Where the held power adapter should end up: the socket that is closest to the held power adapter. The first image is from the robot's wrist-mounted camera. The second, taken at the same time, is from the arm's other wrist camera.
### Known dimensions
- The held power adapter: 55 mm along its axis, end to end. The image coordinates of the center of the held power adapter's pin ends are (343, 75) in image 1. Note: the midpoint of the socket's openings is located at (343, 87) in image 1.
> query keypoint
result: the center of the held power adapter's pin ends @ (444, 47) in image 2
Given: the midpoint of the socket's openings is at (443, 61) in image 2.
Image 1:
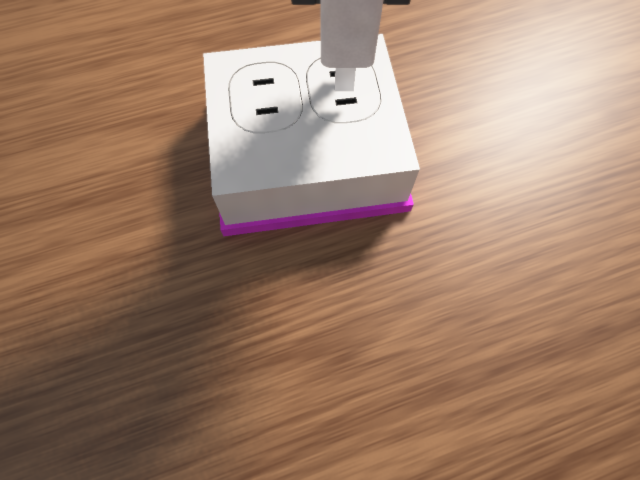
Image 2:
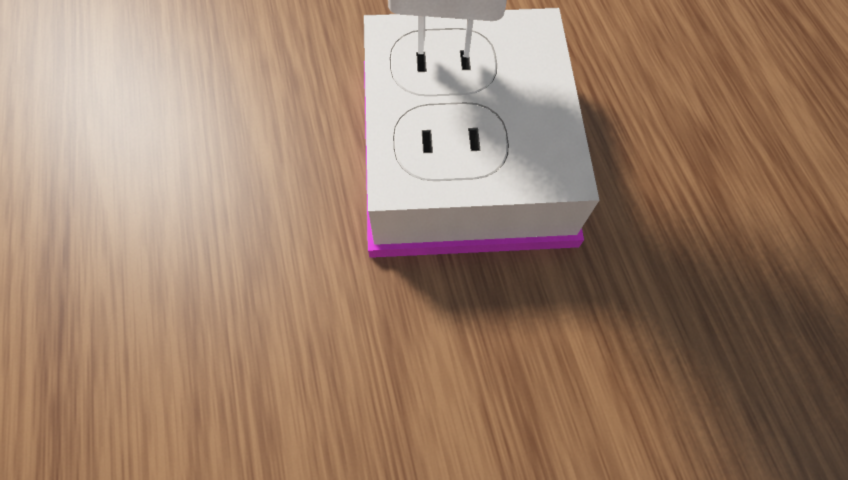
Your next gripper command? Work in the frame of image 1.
Roll the held power adapter 8° counterclockwise, as seen from its tail end. Then guide it straight in.
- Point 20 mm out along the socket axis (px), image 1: (346, 41)
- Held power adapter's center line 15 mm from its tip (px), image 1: (346, 40)
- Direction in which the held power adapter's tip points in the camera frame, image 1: [0.00, 0.40, 0.92]
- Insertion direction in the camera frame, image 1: [0.00, 0.40, 0.92]
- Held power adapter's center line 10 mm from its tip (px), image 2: (446, 20)
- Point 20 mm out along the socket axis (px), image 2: (447, 5)
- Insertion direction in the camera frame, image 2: [0.00, 0.40, 0.92]
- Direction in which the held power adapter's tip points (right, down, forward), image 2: [0.00, 0.40, 0.92]
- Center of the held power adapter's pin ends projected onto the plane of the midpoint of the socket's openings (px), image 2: (443, 61)
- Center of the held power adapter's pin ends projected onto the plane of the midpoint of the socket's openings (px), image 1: (342, 87)
